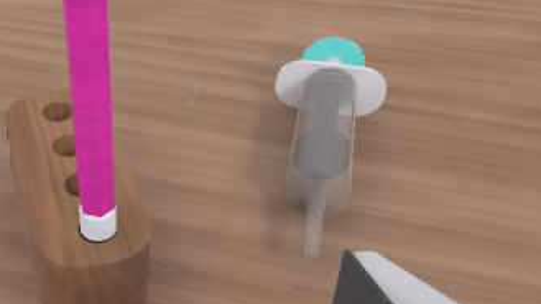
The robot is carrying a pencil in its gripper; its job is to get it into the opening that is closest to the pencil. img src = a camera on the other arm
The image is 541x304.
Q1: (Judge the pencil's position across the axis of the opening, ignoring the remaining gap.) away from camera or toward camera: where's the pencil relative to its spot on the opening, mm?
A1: toward camera, 3 mm

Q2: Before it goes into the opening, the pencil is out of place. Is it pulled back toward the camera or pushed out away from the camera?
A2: Pulled back

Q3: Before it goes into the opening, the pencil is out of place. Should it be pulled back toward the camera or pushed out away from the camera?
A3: Pushed out

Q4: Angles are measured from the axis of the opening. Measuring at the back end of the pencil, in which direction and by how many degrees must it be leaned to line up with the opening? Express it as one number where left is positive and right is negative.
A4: -2°
